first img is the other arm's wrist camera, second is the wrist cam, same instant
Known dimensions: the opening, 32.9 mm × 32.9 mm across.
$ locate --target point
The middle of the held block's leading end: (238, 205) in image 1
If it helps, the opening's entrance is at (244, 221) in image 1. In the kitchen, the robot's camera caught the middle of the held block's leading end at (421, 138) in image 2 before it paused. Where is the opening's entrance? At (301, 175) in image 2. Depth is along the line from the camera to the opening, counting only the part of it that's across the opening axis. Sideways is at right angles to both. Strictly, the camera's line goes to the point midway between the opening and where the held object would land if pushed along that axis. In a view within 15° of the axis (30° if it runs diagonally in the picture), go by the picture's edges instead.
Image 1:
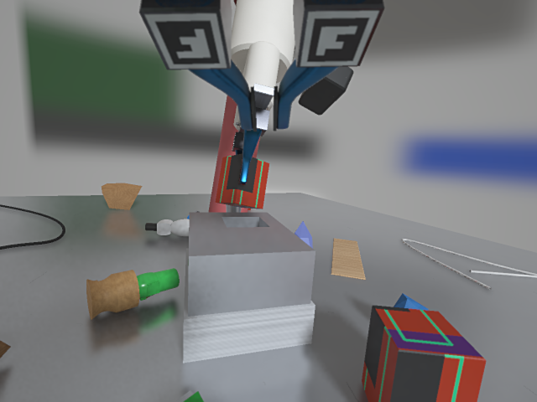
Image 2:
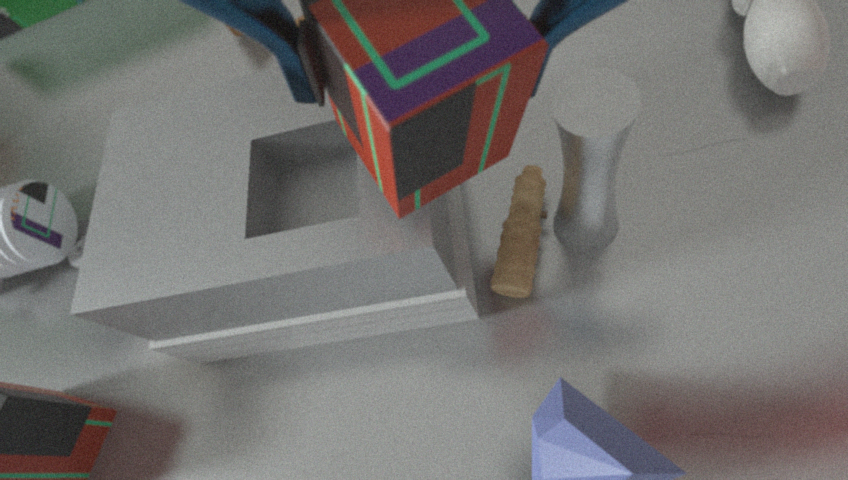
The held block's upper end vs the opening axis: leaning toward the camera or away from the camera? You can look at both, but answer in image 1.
Away

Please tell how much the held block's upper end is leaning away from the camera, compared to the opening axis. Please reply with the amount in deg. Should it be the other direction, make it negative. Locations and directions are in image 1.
14.8

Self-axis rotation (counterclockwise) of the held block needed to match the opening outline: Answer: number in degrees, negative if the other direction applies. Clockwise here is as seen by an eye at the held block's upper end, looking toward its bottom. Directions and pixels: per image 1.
-25.4

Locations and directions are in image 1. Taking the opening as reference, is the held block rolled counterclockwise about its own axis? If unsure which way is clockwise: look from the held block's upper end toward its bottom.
Yes

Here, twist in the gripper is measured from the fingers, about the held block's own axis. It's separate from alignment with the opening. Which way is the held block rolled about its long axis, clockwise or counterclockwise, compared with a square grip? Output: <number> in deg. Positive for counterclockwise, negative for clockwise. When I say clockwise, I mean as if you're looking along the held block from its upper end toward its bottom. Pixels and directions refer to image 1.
30.3

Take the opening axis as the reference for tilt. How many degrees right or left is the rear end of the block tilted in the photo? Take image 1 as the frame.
6.1° right.

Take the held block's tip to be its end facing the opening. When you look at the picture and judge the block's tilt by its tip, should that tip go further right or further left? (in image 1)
The tip should go further right.

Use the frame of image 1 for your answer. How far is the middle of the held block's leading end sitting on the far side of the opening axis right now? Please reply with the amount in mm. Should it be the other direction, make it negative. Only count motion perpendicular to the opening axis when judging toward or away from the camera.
35.5

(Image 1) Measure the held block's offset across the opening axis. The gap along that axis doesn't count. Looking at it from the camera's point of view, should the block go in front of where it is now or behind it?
front
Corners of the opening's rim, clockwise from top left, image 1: (221, 217), (259, 216), (270, 226), (226, 227)
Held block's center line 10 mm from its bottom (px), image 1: (240, 195)
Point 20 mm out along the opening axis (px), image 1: (245, 197)
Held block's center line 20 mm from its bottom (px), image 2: (421, 94)
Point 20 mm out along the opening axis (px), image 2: (264, 133)
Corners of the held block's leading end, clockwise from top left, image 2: (338, 120), (440, 66), (505, 156), (400, 217)
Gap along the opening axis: 5.9 mm
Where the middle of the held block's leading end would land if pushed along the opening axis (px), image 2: (426, 151)
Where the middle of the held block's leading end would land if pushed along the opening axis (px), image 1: (238, 212)

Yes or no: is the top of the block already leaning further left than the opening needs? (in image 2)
no
